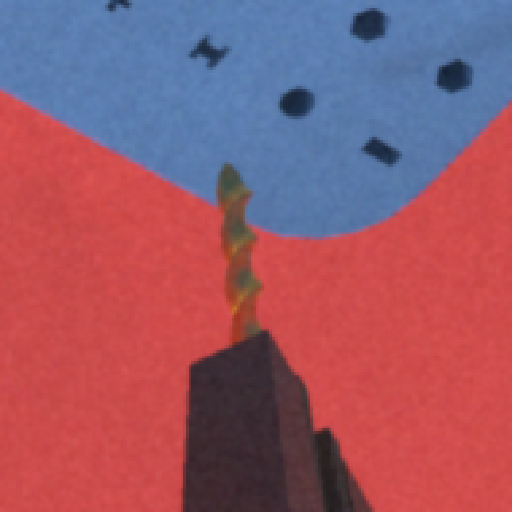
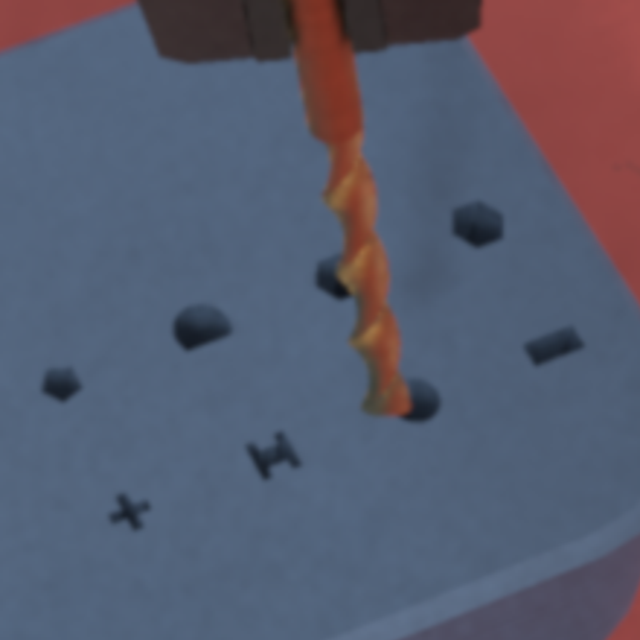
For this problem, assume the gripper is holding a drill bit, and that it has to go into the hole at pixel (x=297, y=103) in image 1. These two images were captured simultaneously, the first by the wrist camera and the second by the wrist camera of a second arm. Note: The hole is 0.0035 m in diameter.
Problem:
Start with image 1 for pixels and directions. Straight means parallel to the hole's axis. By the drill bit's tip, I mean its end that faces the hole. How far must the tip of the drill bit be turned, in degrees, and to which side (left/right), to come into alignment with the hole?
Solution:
2 degrees, left
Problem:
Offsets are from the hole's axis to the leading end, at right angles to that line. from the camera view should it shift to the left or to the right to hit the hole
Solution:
to the right
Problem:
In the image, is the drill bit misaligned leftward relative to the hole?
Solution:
Yes
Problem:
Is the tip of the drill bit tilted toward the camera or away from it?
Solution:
away
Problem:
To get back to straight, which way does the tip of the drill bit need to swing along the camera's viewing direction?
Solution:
Toward the camera
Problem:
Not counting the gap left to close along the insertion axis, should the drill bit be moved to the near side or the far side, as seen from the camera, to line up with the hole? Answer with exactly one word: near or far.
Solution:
far
